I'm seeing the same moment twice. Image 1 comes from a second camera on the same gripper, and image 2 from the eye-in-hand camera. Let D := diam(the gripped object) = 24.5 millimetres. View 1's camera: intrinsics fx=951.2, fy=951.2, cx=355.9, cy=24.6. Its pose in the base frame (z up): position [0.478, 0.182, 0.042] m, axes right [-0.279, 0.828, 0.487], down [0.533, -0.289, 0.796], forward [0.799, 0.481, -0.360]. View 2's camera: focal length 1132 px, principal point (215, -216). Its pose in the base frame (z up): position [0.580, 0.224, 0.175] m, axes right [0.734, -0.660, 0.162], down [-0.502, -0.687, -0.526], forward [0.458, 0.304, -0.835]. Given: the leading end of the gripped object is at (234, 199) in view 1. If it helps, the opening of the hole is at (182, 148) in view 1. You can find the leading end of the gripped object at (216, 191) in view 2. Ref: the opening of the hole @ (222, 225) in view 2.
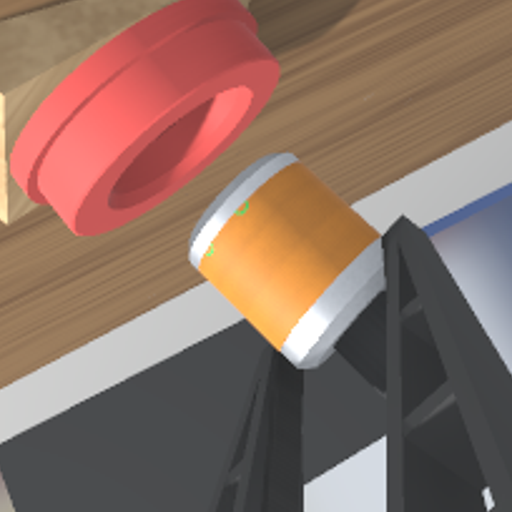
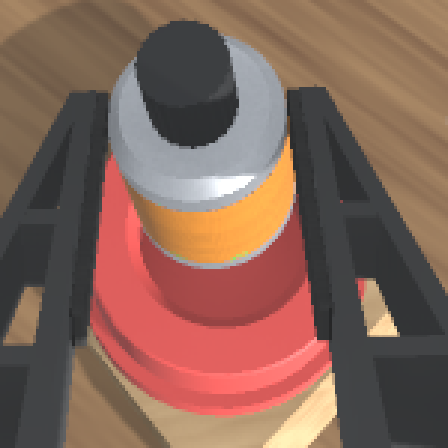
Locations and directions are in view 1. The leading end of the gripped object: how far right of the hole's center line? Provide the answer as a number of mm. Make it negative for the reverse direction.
1
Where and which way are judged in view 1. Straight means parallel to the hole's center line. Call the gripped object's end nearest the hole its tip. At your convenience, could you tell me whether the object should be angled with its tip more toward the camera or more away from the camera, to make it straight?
Toward
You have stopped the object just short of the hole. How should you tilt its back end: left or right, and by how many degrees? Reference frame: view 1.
Left, 6°
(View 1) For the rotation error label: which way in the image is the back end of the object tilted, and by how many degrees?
Right, 6°
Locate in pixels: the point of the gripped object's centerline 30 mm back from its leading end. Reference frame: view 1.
(365, 324)
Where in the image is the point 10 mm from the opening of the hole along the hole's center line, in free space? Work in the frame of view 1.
(219, 192)
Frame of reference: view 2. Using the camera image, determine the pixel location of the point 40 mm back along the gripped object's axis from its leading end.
(183, 64)
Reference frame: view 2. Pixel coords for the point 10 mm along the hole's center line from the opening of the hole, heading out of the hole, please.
(223, 201)
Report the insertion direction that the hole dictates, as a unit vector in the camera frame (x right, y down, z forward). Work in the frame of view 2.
[0.00, 0.67, 0.74]
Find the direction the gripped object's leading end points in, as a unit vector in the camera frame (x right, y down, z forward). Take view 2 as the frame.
[0.10, 0.67, 0.74]
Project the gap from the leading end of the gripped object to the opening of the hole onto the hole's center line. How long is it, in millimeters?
13 mm
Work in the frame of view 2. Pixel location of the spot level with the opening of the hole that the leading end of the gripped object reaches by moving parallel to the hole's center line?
(215, 223)
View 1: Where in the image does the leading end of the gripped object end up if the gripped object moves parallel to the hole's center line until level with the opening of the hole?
(187, 144)
